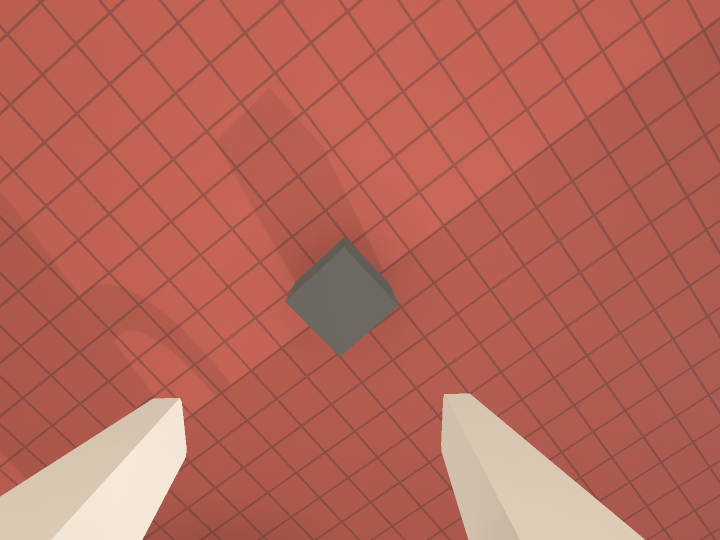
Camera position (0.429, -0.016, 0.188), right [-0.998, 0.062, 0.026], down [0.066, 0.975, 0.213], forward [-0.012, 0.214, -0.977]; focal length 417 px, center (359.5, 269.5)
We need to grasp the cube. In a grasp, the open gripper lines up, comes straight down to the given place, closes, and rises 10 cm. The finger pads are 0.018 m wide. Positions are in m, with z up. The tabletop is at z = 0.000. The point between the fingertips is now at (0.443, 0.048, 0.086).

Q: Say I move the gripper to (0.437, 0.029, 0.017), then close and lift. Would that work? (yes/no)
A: yes

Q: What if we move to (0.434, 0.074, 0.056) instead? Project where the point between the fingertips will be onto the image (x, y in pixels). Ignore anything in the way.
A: (352, 437)

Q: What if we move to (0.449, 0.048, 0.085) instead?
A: (290, 422)

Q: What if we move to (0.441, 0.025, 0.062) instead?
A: (319, 313)

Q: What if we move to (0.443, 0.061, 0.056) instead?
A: (324, 408)
